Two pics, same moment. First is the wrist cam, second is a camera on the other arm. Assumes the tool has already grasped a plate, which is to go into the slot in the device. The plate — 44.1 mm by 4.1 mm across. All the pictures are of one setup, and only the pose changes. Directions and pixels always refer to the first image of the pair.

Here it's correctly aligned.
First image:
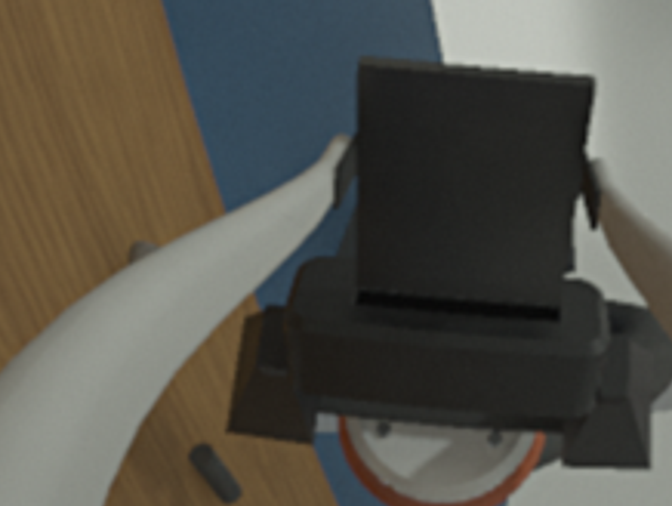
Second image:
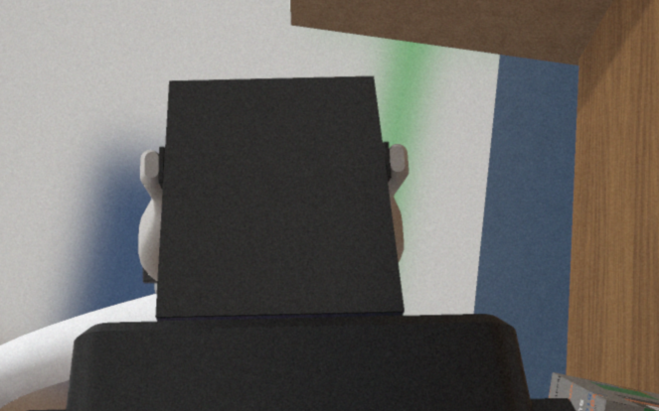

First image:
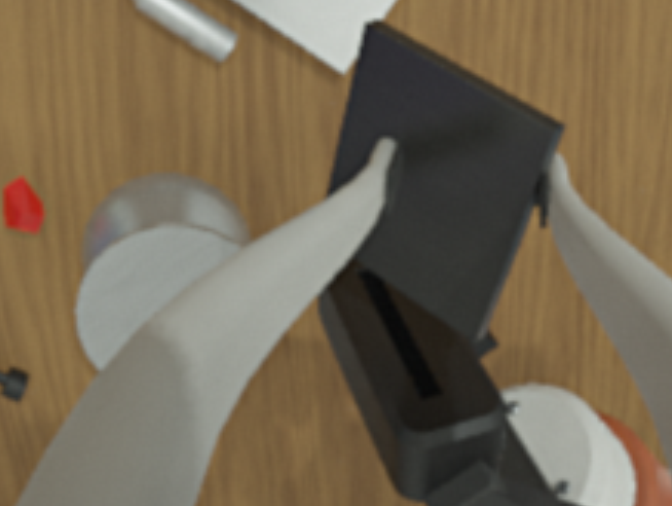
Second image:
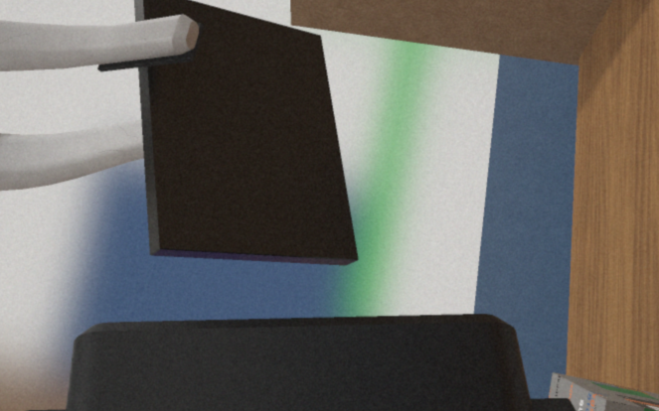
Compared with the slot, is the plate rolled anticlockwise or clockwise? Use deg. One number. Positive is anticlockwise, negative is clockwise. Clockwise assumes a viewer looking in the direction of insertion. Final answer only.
+32.2
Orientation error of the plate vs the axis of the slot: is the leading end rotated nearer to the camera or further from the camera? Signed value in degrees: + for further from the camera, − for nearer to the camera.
+1.5
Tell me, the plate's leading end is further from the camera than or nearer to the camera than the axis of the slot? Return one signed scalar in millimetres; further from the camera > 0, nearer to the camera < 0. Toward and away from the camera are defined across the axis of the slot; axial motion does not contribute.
-2.9
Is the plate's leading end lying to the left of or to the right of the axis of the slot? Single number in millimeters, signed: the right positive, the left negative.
+0.3
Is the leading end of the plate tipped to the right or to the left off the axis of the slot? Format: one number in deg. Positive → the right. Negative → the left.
-11.3
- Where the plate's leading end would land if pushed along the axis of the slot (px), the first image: [398, 336]

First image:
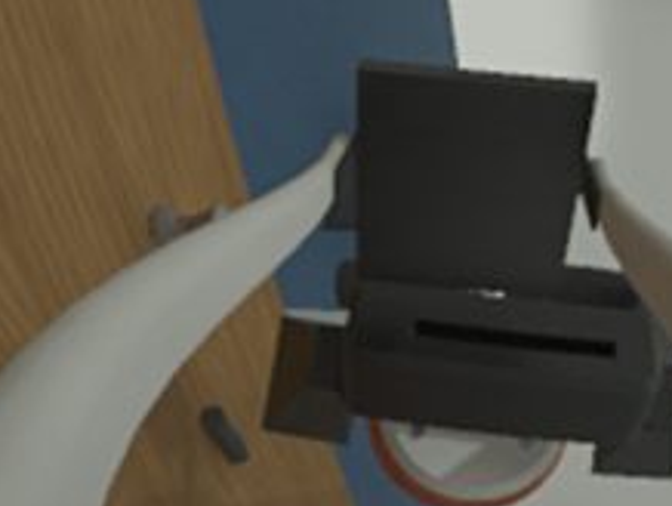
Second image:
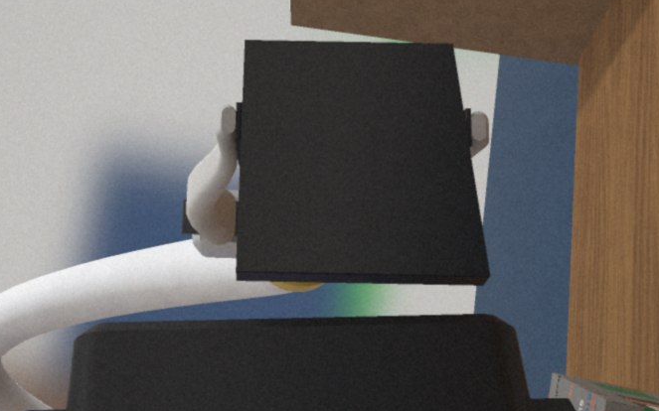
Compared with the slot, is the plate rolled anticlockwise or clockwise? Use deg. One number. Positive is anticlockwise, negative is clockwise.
+1.1
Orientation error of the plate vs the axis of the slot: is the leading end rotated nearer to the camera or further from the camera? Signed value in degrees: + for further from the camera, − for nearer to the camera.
+0.4
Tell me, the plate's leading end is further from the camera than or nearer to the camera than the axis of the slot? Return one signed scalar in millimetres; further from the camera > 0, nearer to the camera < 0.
+4.5
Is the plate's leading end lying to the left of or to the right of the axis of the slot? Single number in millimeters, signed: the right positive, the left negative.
-14.9
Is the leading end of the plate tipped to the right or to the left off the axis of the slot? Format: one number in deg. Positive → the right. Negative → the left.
+2.1
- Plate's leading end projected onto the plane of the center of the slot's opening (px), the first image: [453, 312]

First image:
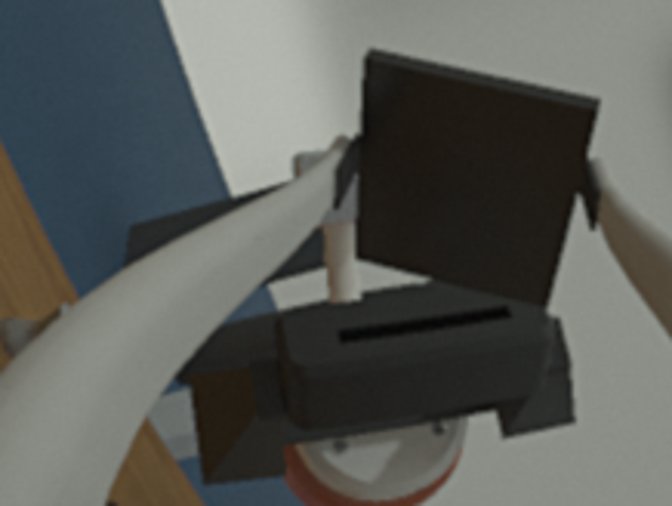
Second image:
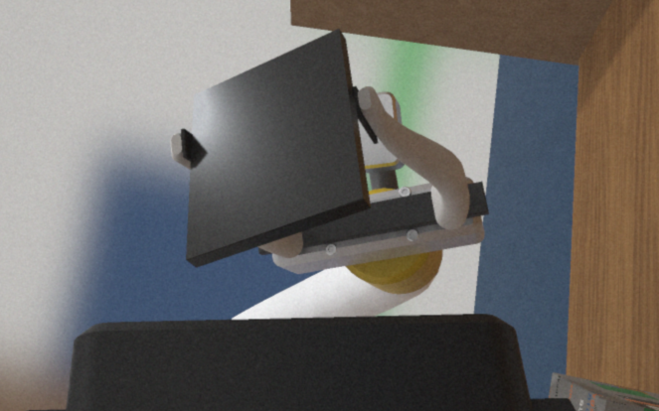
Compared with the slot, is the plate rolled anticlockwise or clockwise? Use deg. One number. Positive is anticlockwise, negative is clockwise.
-29.5
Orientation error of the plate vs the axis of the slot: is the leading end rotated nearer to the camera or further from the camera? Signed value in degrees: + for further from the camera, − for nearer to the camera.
+6.8
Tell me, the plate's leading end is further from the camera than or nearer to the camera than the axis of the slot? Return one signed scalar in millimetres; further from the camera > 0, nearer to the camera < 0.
-16.1
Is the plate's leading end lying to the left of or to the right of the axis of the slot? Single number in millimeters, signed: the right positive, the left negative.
+5.5
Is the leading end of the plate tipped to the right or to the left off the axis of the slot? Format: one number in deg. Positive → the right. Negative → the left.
-2.5
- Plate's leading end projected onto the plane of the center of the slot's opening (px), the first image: [445, 370]

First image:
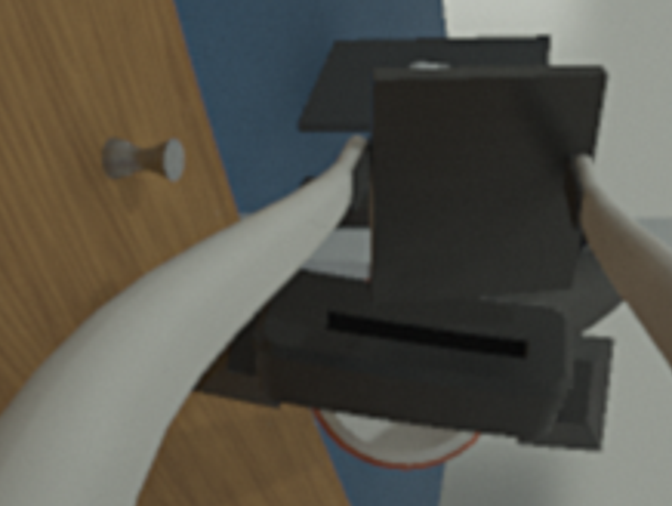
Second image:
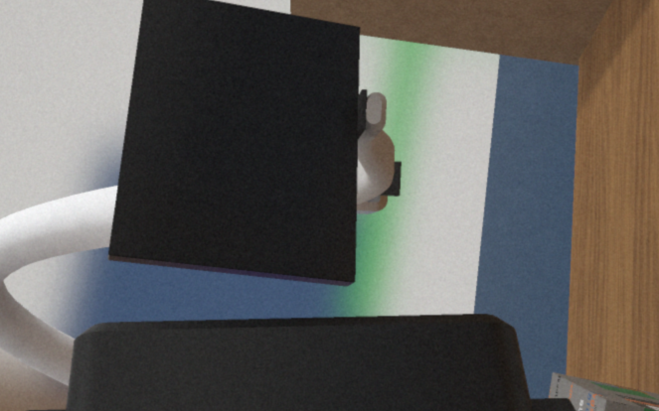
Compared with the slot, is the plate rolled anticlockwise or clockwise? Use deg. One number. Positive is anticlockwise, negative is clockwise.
+13.3
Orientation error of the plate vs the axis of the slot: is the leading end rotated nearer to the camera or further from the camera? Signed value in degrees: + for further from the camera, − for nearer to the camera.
-10.3
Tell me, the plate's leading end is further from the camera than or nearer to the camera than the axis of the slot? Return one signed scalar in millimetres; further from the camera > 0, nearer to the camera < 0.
+5.9
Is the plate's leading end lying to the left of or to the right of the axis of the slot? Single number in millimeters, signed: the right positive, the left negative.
+7.5
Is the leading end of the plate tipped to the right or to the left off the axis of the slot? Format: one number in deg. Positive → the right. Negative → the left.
+5.8
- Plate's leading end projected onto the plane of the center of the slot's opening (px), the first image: [464, 322]

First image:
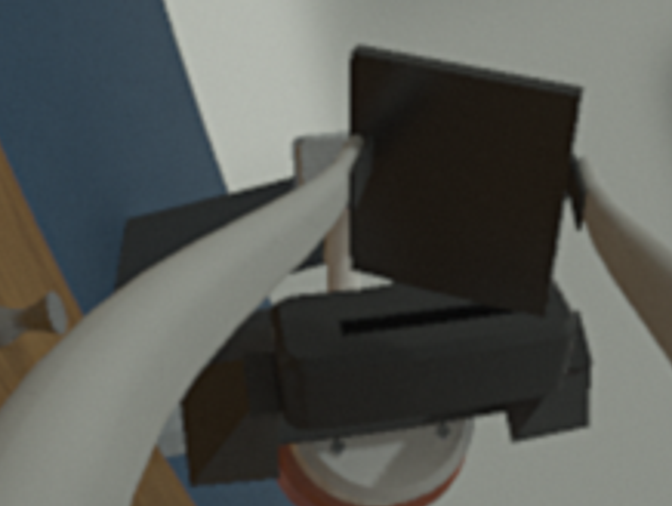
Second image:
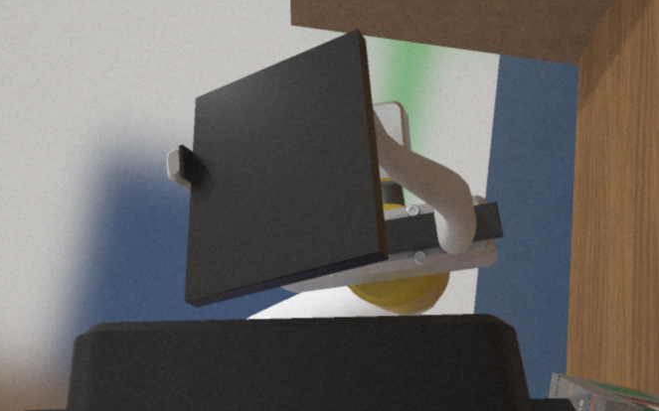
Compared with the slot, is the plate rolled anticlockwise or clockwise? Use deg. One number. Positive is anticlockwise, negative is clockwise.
-32.1
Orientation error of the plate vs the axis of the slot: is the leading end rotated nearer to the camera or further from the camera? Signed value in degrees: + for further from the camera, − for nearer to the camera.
+0.4
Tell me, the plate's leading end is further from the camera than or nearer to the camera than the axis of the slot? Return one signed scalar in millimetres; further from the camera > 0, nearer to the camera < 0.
-7.0
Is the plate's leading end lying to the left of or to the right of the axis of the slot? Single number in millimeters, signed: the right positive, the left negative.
+1.9
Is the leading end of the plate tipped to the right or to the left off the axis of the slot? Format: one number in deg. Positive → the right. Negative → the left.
+1.0
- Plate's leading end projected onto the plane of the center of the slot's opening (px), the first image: [443, 337]
